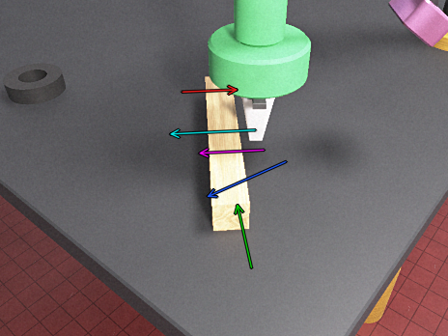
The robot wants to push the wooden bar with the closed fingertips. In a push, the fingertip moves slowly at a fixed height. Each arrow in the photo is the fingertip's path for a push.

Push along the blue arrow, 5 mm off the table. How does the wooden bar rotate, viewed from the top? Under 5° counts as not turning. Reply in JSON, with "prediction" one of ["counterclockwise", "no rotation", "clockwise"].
{"prediction": "clockwise"}
